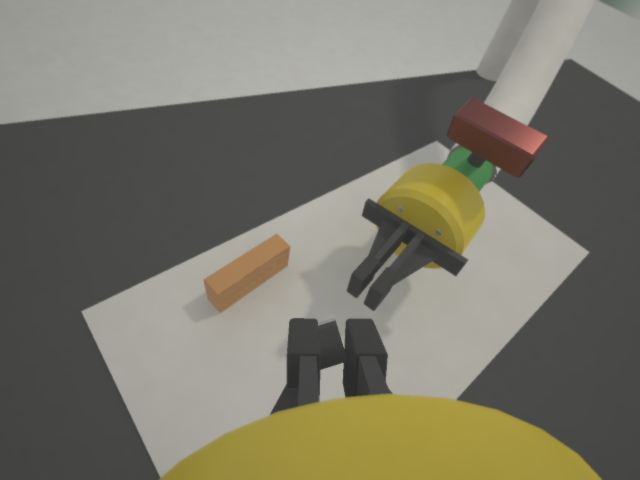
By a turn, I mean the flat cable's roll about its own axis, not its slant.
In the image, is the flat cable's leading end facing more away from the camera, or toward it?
away
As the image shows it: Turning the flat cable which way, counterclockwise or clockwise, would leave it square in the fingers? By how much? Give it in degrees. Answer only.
18° clockwise
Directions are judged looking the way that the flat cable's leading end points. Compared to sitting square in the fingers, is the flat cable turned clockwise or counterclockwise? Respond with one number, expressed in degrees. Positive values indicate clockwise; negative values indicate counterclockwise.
-18
